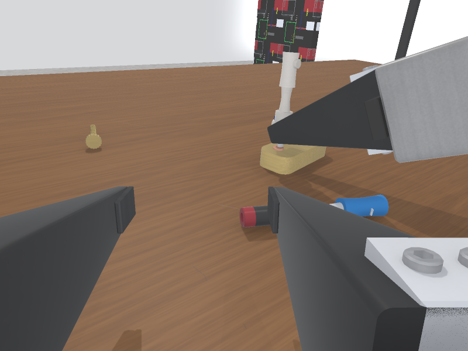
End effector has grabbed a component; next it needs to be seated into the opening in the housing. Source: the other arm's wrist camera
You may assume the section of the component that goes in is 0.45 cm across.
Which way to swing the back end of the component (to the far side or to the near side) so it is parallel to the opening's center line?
near side
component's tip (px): [280, 146]
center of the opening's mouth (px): [278, 146]
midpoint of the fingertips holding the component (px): [277, 132]
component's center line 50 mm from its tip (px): [288, 77]
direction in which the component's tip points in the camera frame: [-0.07, 0.93, 0.36]
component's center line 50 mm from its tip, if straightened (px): [288, 78]
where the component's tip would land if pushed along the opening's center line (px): [279, 147]
